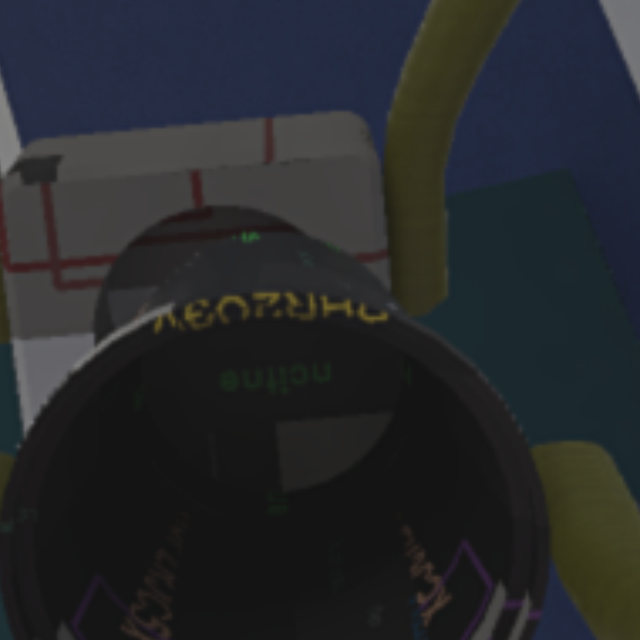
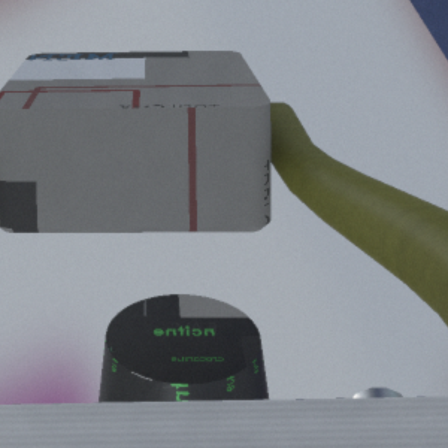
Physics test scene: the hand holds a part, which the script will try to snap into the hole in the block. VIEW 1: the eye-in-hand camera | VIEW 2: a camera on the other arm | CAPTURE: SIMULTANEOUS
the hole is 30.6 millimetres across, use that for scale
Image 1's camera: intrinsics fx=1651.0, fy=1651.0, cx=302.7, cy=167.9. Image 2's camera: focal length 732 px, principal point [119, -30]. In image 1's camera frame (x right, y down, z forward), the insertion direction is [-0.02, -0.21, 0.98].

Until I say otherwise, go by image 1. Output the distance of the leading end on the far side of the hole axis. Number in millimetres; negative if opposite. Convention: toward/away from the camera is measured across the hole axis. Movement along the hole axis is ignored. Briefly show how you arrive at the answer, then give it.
Image 1: leading end at [272, 366], hole at [223, 331]
Image 2: leading end at [182, 334], hole at [147, 186]
Let g be the gap along the axis, d the offset away from image 1's camera, and s the offset to the right in image 1
s ≈ 5.4 mm
In image 1 it looks 3.2 mm out along the axis: 0.31 g + 0.95 d - 0.04 s = 3.2
In image 2 it looks 26.2 mm out along the axis: 0.93 g - 0.36 d - 0.04 s = 26.2
Solving: g = 26.5 mm, d = -5.0 mm
So: -5.0
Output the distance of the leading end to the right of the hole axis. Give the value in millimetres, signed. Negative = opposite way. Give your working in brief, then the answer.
Leading end at [272, 366], hole at [223, 331]
Gap along the axis ≈ 26.4 mm
Pushed straight in, it lands at [271, 292]
Its miss has a component of 46.4 px right
Scale that way ≈ 8.54 px/mm
Offset = 46.4 / 8.54 = 5.4 mm
So: 5.4
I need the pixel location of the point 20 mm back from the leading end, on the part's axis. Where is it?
[273, 440]
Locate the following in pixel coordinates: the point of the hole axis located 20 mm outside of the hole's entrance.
[218, 389]
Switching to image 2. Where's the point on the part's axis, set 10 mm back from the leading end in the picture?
[183, 386]
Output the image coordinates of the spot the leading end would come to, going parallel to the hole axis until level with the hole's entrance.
[180, 194]
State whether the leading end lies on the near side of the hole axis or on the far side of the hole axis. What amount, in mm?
4.1 mm to the near side
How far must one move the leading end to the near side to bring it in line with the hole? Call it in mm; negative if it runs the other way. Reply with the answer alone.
-4.1
